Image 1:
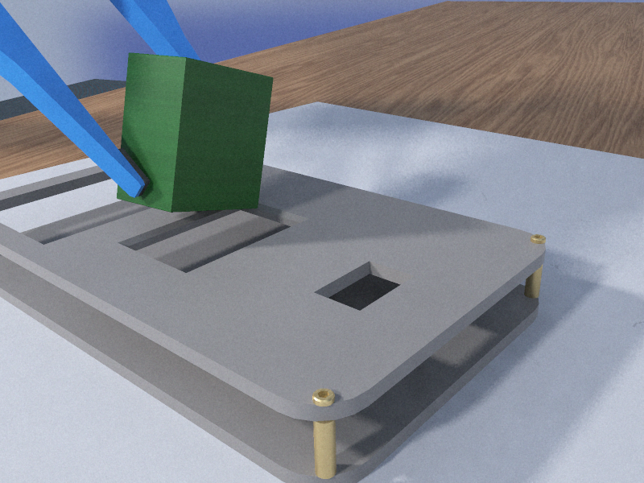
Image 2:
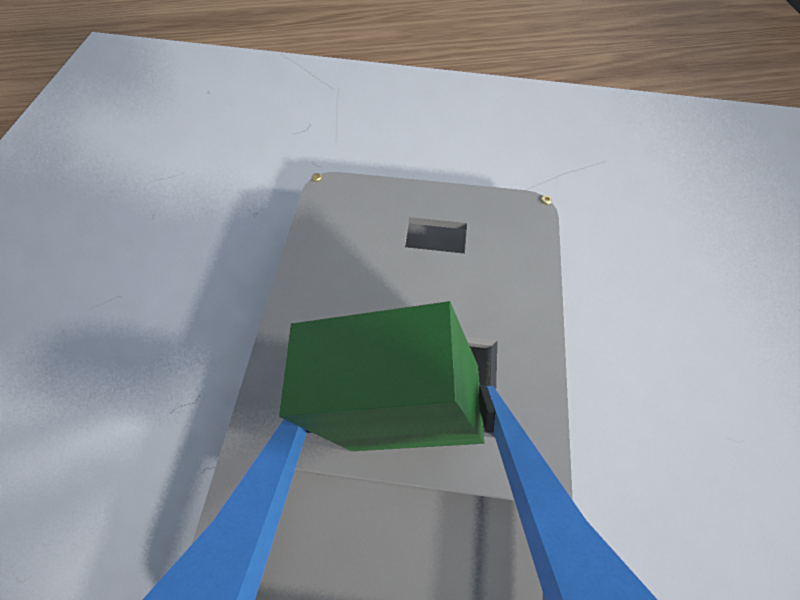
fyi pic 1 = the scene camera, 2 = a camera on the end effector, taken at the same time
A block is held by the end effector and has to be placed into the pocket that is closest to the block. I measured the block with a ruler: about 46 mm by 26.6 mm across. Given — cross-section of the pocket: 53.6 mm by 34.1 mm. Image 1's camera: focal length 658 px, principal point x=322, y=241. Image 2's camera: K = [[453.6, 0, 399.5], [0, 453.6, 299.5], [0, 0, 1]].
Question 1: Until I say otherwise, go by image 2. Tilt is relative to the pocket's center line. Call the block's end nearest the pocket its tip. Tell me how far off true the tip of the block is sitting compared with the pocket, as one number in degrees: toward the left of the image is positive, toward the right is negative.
-17°
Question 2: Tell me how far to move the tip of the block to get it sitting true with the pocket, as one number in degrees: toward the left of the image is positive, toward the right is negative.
17°
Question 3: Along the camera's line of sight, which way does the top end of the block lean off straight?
Toward the camera
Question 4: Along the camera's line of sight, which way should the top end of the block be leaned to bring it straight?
Away from the camera
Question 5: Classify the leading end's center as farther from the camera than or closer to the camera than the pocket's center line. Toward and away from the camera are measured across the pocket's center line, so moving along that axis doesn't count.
closer
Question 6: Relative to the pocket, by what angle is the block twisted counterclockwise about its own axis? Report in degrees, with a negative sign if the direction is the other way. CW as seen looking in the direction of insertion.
+7
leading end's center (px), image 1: x=190, y=203
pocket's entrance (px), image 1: x=216, y=230
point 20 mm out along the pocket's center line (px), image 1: x=211, y=177
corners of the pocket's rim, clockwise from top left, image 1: x=125, y=242, x=239, y=199, x=302, y=218, x=187, y=269
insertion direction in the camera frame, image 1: [0.02, 0.91, 0.40]
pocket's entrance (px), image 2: x=419, y=376
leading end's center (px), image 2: x=415, y=408
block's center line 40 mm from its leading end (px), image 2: x=377, y=370
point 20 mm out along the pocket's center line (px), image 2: x=422, y=357
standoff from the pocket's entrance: 7 mm
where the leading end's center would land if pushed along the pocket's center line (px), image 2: x=414, y=413
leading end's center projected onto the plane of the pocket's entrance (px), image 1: x=192, y=220
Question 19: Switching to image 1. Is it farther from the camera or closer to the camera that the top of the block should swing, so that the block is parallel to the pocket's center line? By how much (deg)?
closer, 12 deg
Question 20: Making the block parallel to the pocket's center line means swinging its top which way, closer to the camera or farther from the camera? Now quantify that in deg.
closer, 12 deg
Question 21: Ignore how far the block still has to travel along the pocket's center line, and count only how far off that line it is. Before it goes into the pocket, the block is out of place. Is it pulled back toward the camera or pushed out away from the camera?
Pushed out
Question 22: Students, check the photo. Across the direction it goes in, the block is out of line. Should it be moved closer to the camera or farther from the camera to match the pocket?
Closer
